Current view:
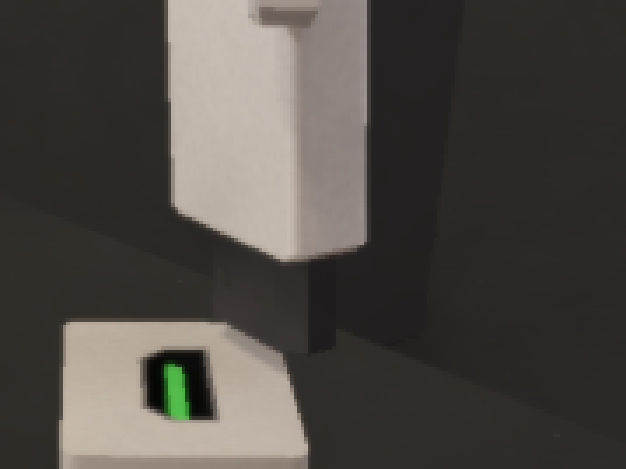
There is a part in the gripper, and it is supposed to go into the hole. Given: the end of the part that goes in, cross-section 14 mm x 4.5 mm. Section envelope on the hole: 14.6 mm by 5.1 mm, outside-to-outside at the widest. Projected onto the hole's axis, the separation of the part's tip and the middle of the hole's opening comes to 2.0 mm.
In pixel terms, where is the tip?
(266, 330)
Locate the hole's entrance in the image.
(177, 383)
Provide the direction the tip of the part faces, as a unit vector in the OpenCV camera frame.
[0.04, 0.92, 0.39]
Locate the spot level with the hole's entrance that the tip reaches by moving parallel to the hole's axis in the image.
(264, 353)
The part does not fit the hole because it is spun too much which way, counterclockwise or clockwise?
counterclockwise
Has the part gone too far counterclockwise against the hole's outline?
Yes
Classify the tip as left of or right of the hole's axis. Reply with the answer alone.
right
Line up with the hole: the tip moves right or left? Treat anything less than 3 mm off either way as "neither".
left
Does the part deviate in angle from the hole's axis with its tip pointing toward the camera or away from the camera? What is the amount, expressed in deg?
toward, 0.5°
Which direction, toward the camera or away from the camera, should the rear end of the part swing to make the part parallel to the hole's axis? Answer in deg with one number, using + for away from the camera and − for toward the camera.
-0.5
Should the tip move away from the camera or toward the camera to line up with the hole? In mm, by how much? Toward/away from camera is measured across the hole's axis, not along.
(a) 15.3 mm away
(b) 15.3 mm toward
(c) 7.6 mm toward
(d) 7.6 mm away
c
